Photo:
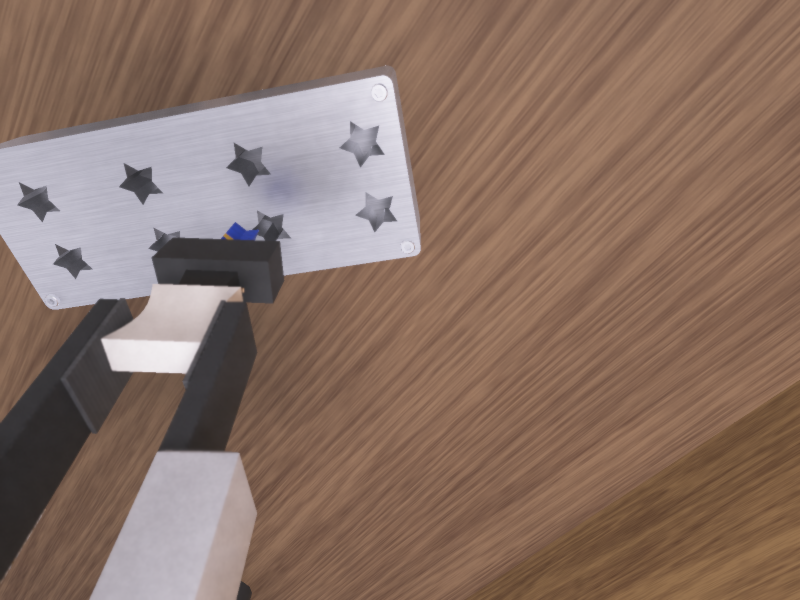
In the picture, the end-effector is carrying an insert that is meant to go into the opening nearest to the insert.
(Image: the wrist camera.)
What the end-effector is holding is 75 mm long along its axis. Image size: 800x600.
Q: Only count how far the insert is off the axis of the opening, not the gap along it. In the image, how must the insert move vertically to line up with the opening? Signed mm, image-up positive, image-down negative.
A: -5.9 mm
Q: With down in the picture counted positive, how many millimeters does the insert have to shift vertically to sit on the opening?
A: 5.9 mm
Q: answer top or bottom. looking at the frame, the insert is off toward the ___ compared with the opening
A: top
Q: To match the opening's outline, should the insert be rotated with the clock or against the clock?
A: against
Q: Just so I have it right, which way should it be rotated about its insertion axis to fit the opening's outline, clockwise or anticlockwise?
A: Anticlockwise
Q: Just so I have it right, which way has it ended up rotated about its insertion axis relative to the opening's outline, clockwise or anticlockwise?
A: Clockwise
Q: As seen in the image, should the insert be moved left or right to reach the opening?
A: Right
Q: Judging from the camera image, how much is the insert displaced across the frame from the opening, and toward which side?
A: 3.0 mm toward the left
